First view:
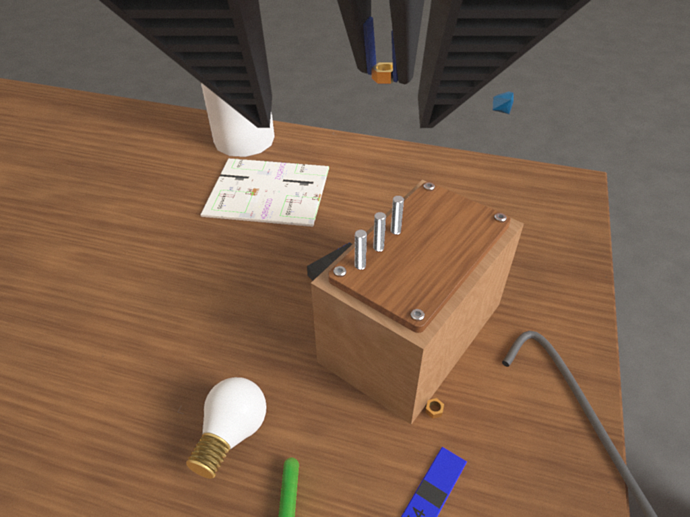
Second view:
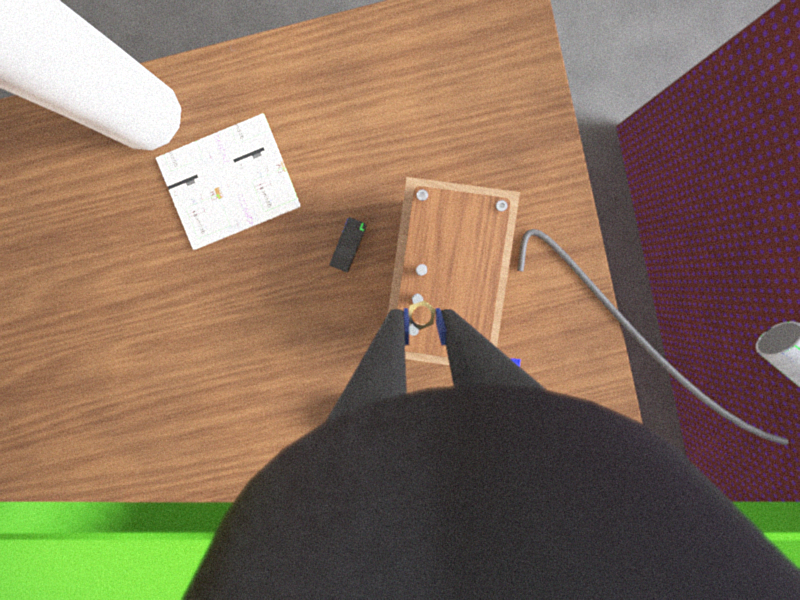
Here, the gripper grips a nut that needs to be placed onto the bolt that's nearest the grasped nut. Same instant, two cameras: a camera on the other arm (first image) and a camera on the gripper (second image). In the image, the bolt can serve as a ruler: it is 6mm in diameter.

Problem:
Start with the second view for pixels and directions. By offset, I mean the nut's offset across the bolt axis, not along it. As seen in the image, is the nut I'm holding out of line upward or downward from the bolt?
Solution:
downward
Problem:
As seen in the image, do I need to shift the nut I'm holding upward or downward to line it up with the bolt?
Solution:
upward
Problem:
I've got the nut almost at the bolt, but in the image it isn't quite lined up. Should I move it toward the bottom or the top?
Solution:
top
